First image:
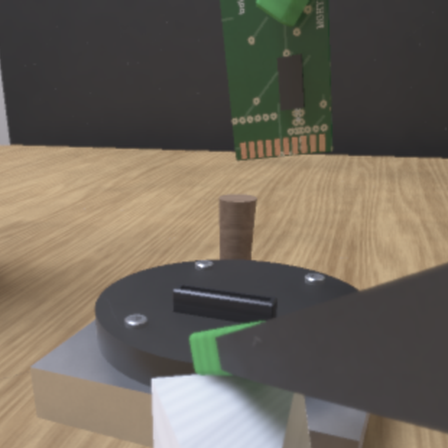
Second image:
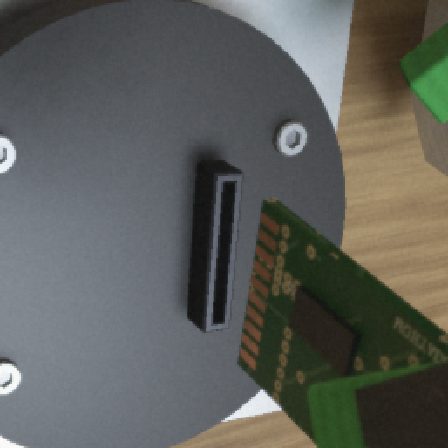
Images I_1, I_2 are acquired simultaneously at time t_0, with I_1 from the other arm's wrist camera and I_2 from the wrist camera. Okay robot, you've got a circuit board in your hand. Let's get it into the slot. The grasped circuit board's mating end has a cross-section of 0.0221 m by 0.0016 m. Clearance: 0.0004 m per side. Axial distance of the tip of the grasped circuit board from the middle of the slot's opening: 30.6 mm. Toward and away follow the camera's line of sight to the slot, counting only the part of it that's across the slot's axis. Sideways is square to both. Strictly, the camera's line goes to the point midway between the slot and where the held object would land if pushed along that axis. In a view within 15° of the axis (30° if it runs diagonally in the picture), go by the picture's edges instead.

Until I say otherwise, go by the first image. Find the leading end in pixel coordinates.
(283, 156)

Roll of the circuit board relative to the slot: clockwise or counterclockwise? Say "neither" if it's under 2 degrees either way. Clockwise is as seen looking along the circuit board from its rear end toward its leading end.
neither

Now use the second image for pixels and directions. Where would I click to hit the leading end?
(254, 284)

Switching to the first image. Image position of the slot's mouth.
(224, 293)

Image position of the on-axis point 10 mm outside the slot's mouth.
(225, 253)

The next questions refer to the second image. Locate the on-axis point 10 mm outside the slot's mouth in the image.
(256, 279)

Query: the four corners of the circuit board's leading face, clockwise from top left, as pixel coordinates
(262, 198), (274, 197), (247, 360), (236, 362)

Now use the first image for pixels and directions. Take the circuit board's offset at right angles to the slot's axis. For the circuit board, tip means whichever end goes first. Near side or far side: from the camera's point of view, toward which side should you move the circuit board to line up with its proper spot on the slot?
Near side

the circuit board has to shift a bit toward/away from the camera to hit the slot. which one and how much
toward, 10 mm

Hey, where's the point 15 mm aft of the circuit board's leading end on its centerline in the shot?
(278, 85)

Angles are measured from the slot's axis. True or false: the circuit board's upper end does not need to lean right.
false

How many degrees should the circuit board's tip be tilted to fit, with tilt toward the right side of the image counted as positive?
-8°

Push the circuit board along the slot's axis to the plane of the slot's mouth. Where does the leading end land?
(273, 281)

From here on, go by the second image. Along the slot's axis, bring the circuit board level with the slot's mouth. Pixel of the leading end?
(148, 204)

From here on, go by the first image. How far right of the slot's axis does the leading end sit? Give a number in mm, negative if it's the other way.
12

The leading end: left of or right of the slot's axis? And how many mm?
12 mm right

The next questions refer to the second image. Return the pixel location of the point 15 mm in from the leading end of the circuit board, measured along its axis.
(326, 350)

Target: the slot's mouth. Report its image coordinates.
(223, 255)

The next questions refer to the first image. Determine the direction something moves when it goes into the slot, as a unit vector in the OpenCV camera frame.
[0.01, 0.90, 0.44]

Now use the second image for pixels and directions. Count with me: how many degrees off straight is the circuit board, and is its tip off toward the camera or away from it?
7 degrees, toward the camera.
